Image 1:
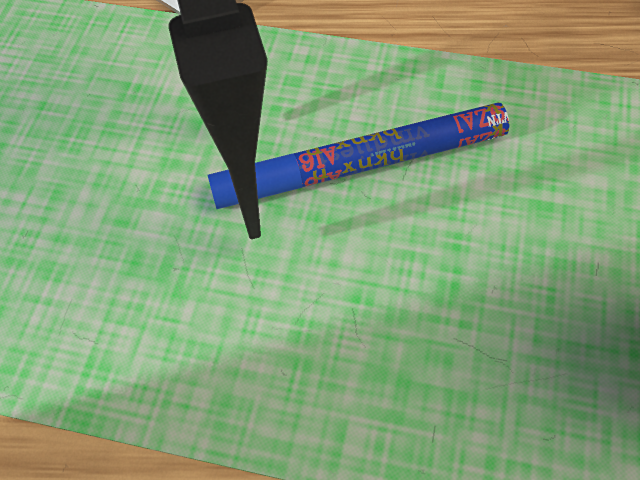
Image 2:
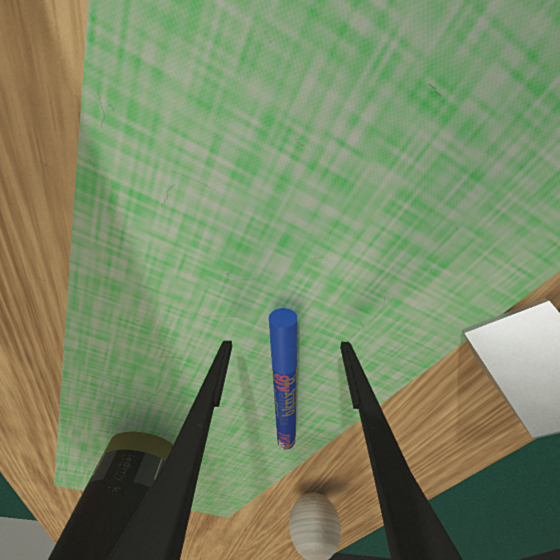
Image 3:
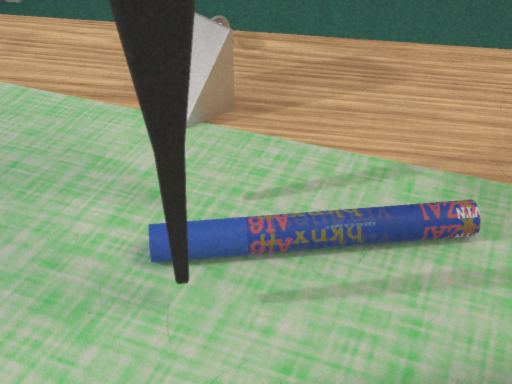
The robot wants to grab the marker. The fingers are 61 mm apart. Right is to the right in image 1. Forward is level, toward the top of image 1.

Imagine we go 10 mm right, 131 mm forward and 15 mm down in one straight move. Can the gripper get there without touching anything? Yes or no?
No
